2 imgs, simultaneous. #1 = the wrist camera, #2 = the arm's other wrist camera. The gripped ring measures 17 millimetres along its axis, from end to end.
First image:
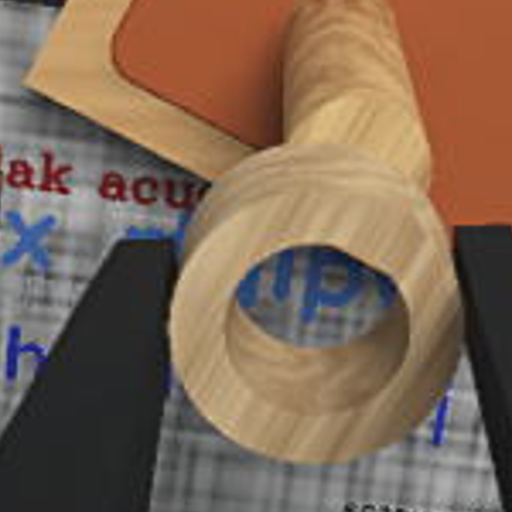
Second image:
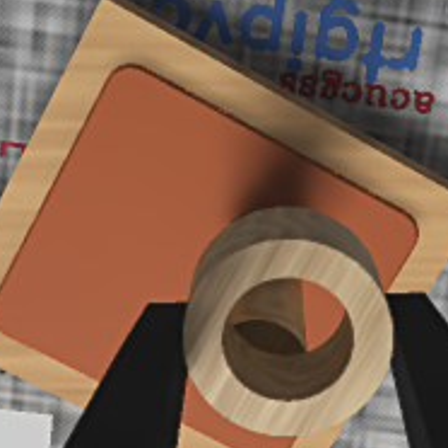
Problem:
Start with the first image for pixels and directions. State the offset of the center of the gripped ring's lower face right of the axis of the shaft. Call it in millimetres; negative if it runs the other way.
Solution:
-5.6
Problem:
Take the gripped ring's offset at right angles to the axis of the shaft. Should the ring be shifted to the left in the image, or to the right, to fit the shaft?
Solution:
It should be shifted to the right.
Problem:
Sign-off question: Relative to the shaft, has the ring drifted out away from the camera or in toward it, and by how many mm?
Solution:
Out away from the camera, 11.3 mm
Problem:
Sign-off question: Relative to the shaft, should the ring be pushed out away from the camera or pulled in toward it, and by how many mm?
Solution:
In toward the camera, 11.3 mm
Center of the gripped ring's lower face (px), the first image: (315, 269)
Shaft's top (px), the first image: (357, 169)
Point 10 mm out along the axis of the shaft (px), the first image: (361, 198)
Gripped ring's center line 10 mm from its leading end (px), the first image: (316, 303)
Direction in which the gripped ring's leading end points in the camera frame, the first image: [-0.02, -0.30, 0.95]
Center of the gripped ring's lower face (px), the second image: (286, 299)
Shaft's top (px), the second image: (257, 367)
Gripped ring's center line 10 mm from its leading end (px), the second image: (287, 321)
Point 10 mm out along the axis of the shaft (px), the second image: (256, 393)
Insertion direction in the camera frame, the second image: [-0.02, -0.30, 0.95]
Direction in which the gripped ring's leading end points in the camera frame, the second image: [-0.02, -0.30, 0.95]
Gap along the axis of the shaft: 0.2 mm
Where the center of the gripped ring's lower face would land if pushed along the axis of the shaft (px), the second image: (286, 298)
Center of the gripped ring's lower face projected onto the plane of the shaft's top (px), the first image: (315, 269)
